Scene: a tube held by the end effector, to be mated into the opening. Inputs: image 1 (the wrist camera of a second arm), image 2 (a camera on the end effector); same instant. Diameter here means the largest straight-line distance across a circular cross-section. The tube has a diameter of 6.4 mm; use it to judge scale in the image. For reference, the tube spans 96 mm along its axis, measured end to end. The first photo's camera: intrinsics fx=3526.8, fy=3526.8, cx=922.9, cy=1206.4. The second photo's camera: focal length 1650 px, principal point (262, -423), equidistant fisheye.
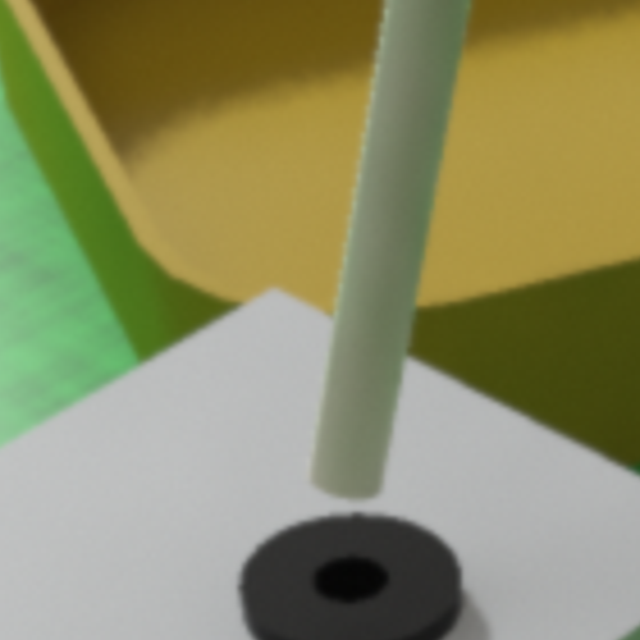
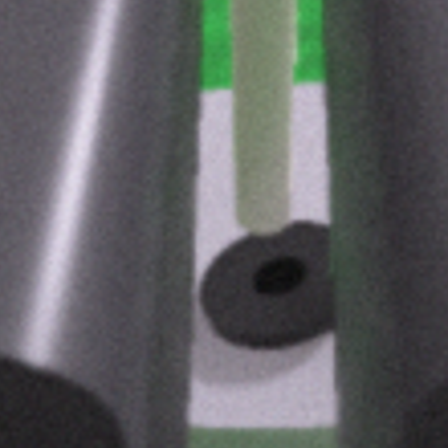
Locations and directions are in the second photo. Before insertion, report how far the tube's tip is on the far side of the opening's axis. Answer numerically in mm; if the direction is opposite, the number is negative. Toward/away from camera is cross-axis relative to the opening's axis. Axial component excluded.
-0.2
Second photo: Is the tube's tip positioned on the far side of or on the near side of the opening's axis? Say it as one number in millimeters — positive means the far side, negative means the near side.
-0.2
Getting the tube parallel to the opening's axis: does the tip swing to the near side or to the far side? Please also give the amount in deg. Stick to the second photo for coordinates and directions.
10° to the near side
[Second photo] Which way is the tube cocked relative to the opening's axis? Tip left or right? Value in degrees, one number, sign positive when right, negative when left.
-13
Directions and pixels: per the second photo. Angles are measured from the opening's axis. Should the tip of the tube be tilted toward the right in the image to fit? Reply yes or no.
yes
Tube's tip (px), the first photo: (344, 482)
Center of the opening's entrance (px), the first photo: (350, 579)
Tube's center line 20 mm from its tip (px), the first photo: (383, 263)
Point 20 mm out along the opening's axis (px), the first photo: (329, 385)
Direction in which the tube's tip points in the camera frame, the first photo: [-0.25, 0.78, 0.57]
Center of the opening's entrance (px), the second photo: (279, 276)
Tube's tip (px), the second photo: (262, 213)
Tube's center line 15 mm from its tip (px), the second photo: (262, 118)
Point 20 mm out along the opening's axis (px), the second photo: (231, 146)
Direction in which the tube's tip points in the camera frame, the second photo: [0.00, 0.91, 0.42]
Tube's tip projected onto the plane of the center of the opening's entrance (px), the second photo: (285, 275)
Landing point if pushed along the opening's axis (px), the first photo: (354, 575)
